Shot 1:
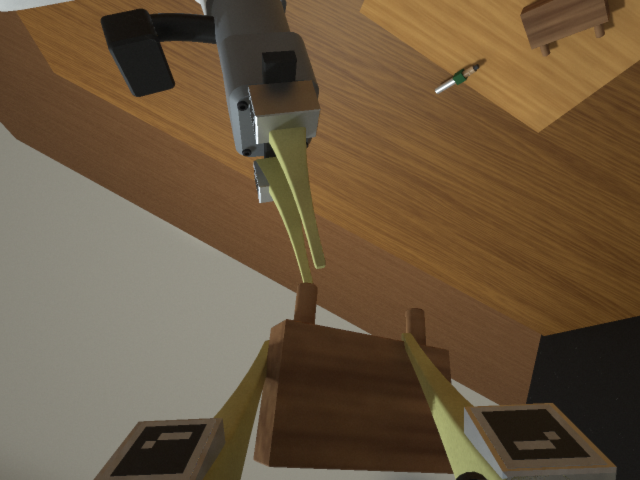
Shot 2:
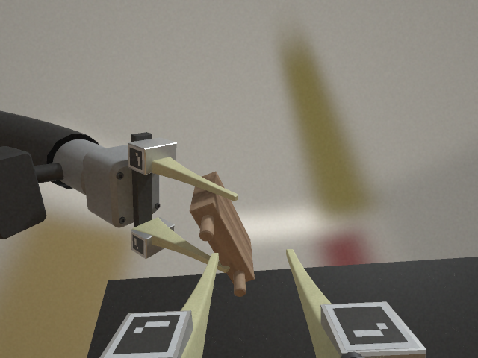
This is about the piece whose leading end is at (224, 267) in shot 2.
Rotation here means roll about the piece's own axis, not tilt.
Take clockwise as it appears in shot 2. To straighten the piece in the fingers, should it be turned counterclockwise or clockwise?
Clockwise
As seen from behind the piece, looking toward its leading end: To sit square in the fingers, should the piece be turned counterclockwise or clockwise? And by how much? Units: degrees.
29 degrees counterclockwise
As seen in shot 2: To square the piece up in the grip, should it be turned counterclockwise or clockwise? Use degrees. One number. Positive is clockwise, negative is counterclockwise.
29
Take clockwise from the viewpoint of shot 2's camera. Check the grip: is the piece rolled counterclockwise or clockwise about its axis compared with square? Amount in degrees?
29 degrees counterclockwise
